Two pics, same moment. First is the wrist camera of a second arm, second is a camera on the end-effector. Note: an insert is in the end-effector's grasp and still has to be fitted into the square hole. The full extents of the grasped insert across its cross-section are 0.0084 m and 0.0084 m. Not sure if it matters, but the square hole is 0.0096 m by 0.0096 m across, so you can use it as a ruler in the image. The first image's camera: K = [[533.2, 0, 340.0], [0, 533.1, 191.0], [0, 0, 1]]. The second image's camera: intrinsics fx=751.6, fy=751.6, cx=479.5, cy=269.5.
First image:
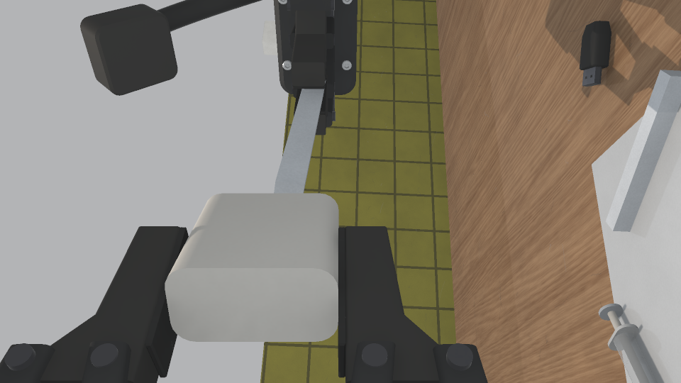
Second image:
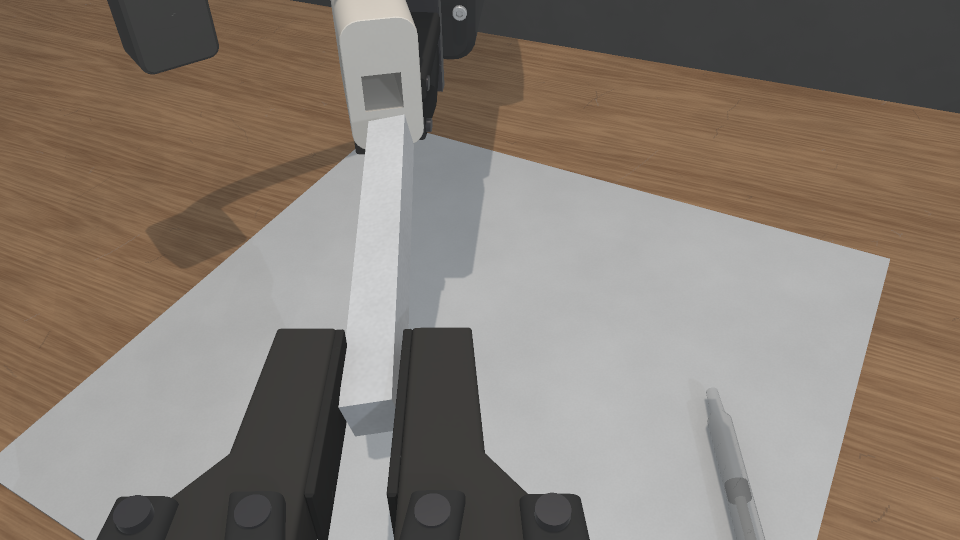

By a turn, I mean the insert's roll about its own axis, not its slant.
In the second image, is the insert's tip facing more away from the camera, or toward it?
away
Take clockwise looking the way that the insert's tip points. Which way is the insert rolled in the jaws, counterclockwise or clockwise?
counterclockwise
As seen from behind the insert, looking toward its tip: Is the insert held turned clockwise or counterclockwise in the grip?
counterclockwise
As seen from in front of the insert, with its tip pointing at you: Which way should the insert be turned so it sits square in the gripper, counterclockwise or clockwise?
counterclockwise
